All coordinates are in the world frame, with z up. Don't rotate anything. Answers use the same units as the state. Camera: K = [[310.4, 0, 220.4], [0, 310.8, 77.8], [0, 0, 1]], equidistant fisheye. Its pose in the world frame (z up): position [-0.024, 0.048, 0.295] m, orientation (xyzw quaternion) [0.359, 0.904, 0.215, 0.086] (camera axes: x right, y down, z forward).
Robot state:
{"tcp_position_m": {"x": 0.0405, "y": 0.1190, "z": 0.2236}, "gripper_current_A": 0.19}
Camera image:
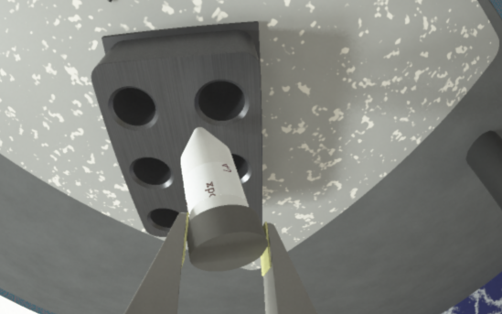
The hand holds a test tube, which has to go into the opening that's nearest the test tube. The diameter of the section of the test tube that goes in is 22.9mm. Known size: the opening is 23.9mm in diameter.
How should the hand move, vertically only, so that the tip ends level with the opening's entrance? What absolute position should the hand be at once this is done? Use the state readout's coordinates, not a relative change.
{"x": 0.0405, "y": 0.1190, "z": 0.2158}
